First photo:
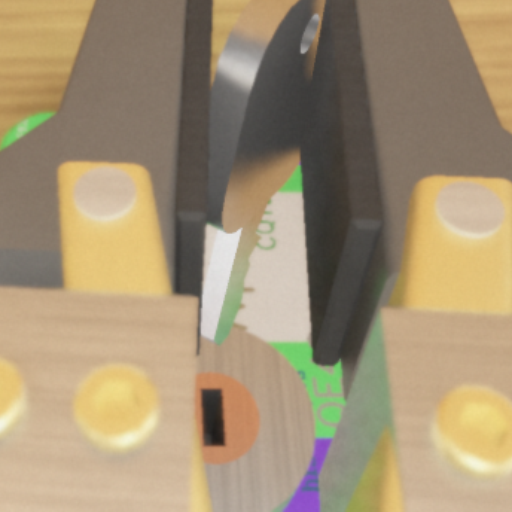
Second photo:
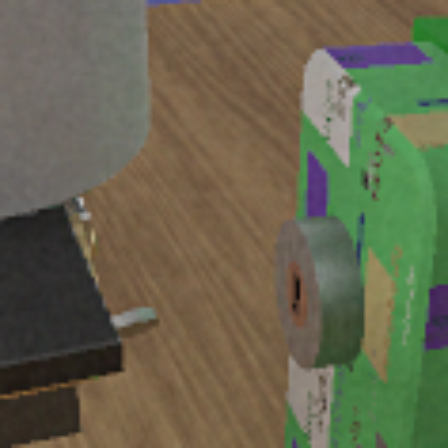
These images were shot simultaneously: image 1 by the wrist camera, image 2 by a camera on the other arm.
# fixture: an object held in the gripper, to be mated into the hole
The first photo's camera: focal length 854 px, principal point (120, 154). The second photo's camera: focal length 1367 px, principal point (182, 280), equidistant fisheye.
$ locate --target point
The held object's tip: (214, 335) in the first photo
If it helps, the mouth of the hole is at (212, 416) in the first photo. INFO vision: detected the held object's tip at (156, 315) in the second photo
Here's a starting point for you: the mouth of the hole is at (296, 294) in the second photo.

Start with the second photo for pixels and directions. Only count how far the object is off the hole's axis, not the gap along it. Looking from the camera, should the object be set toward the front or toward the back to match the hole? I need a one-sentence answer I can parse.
It should be set toward the back.
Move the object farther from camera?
Yes
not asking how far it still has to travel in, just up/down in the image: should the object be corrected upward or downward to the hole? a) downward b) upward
b
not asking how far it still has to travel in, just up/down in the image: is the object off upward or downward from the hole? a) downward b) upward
a
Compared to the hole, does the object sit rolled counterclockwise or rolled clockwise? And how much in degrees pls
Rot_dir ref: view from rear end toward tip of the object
33.8° clockwise
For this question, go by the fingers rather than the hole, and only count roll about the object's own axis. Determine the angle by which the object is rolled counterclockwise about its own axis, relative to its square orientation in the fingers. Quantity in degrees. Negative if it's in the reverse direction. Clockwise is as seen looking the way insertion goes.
-27.4
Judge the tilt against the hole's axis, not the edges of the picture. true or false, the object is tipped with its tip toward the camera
true
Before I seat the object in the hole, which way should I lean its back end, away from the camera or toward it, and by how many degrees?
Toward the camera, by 17.9 degrees.
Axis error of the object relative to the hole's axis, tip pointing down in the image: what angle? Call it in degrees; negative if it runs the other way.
-14.0
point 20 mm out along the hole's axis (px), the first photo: (226, 362)
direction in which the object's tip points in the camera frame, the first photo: [-0.13, 0.85, 0.52]
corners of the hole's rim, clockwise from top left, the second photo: (295, 272), (300, 280), (298, 317), (293, 309)
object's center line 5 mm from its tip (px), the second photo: (132, 324)
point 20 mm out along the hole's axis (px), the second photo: (201, 306)
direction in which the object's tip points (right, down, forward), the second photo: [0.93, -0.36, -0.10]
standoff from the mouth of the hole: 2.96 cm
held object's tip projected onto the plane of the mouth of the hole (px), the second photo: (300, 297)
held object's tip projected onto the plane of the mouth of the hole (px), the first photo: (196, 421)
